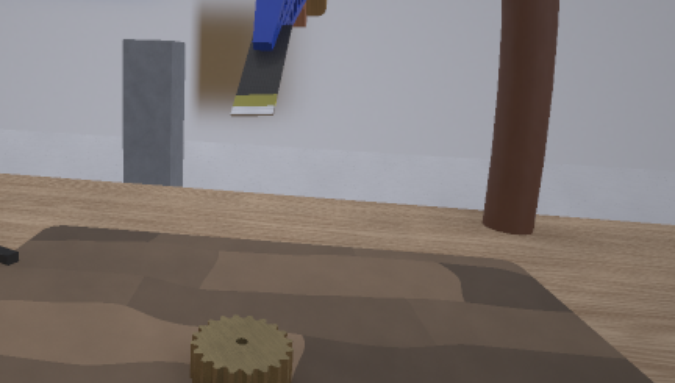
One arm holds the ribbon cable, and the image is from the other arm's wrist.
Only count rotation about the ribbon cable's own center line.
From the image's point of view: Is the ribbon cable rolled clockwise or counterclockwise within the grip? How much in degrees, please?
7.1 deg counterclockwise
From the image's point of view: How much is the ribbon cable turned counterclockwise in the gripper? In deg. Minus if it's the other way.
7.1
